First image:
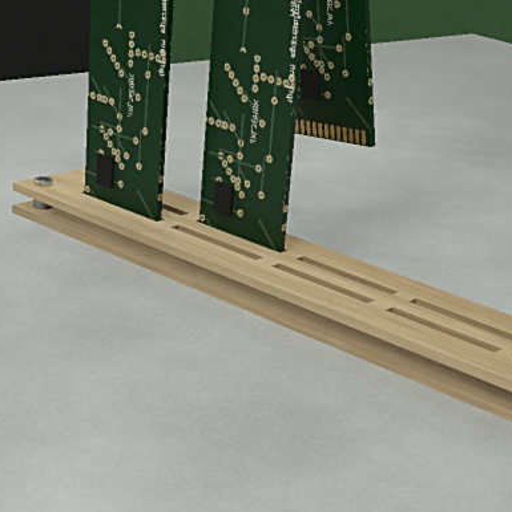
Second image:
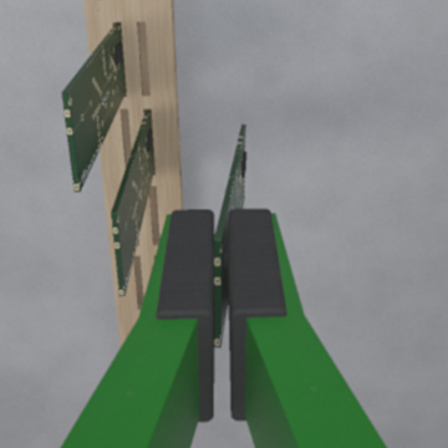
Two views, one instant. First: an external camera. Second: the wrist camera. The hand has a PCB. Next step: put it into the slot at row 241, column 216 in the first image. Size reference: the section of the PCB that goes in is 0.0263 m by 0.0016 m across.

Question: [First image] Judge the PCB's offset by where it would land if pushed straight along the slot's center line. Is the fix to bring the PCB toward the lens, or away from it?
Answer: Toward the lens, 33.8 mm.

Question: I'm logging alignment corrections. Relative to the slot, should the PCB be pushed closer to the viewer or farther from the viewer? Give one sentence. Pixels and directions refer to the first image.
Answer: It should be pushed closer to the viewer.

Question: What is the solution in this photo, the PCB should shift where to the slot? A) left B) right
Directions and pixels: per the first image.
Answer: A

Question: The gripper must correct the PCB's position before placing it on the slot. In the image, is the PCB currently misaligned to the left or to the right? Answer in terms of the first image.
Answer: To the right

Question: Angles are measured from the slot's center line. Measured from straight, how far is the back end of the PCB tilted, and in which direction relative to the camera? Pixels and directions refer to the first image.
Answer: 1.7°, toward the camera

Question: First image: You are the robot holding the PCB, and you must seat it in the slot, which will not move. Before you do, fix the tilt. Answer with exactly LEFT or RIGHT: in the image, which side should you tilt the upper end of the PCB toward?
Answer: RIGHT

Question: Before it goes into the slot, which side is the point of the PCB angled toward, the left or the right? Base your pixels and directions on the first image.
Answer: It's angled toward the right.

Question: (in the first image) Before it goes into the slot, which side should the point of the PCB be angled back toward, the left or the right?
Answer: It should be angled back toward the left.
